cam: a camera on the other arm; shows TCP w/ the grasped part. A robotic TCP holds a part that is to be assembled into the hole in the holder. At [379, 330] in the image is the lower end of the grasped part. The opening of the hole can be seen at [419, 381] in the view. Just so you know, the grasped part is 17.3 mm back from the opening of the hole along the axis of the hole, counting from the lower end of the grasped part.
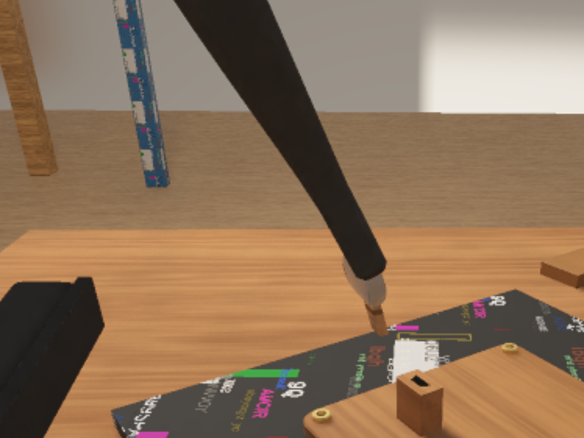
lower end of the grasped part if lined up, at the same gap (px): [420, 325]
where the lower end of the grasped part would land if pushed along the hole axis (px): [380, 388]
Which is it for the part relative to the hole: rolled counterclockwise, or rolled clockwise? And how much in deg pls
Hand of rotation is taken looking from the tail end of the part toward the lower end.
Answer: Can't tell exactly from this view: probably between 27° clockwise and 4° counterclockwise. I'd look again from closer, or from another side.
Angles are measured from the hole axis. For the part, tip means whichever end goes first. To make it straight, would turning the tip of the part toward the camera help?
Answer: Yes
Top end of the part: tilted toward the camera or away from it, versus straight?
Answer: Toward
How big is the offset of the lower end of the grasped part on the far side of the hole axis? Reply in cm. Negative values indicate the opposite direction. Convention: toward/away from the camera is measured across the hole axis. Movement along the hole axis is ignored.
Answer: -0.33
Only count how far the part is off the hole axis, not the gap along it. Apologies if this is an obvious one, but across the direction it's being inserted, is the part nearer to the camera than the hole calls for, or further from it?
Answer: nearer
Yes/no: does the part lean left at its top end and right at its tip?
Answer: yes
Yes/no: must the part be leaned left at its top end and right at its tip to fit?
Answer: no
